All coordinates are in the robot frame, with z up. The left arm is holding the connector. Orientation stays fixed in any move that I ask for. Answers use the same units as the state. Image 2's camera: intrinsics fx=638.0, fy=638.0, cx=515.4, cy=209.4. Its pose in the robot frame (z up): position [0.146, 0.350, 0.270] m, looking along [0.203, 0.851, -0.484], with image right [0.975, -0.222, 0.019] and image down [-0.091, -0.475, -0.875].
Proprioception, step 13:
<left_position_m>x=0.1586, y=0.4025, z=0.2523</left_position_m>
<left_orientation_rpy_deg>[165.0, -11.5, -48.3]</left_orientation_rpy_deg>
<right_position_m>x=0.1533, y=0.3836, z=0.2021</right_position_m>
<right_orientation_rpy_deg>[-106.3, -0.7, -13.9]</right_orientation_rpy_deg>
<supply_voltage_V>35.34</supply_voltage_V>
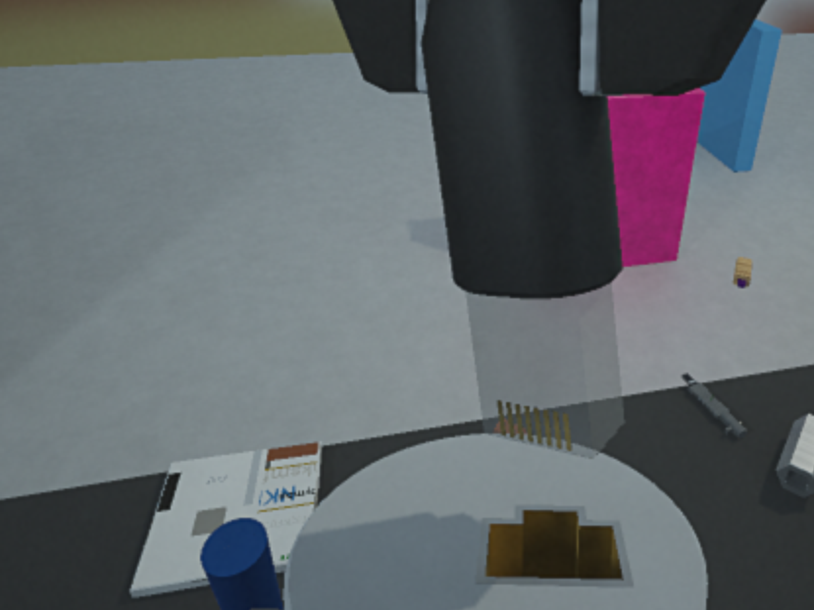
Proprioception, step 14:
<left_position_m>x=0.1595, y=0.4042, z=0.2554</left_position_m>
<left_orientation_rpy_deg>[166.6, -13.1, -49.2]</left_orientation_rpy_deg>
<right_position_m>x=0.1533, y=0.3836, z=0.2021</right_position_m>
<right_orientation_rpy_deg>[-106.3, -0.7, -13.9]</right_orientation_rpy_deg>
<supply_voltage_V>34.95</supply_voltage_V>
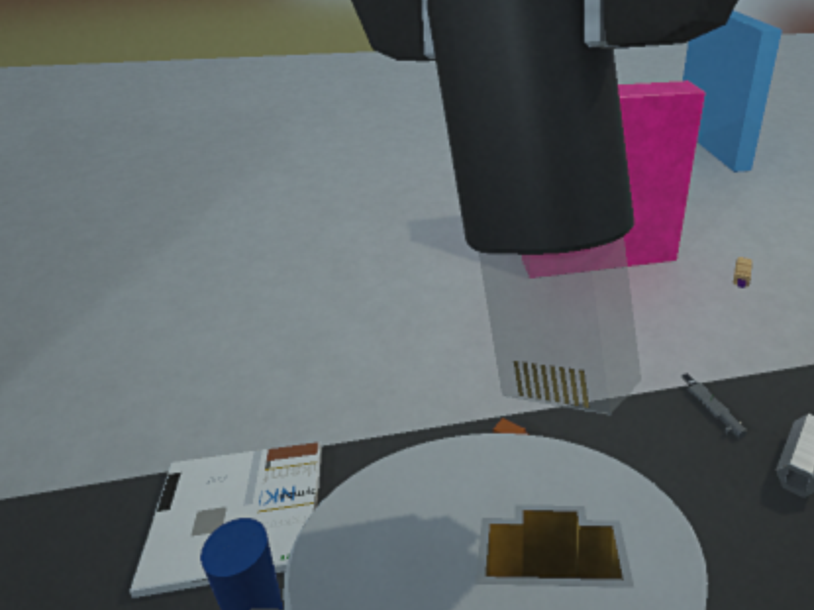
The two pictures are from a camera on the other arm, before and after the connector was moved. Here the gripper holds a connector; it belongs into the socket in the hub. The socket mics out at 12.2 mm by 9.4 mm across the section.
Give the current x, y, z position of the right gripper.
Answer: x=0.1533, y=0.3836, z=0.2021
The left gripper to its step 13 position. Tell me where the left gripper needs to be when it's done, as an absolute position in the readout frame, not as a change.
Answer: x=0.1586, y=0.4025, z=0.2523
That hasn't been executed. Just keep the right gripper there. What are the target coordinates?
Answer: x=0.1533, y=0.3836, z=0.2021
